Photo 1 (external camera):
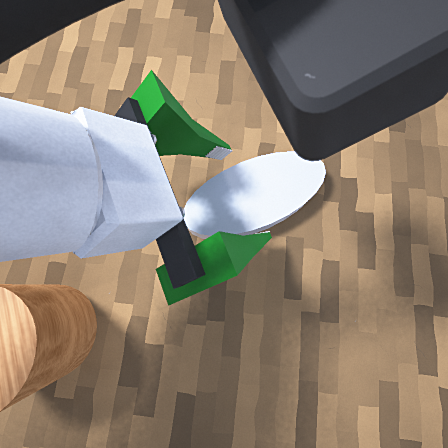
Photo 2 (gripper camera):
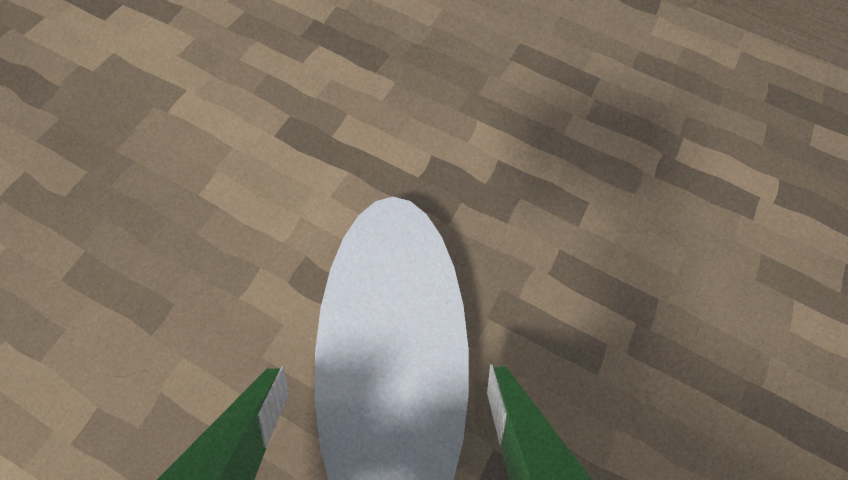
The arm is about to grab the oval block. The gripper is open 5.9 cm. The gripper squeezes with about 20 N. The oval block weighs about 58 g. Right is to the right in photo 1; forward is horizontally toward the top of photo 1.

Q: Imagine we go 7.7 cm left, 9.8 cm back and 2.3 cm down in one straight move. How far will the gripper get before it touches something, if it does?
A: About 2.2 cm
